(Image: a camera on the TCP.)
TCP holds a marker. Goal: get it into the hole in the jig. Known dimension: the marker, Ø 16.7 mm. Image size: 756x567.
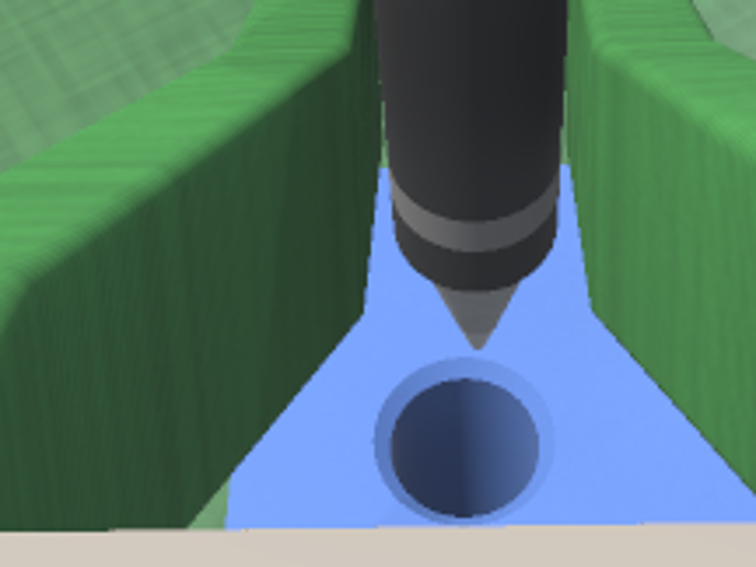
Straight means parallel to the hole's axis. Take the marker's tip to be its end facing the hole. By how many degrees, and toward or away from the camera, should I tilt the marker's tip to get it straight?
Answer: 2 degrees, toward the camera.
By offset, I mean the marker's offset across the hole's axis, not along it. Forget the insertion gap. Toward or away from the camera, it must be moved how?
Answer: Toward the camera
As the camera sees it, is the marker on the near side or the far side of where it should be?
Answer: the far side
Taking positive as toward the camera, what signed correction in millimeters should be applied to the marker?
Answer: +7 mm
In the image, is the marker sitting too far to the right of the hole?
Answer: Yes
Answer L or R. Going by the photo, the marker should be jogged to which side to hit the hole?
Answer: L
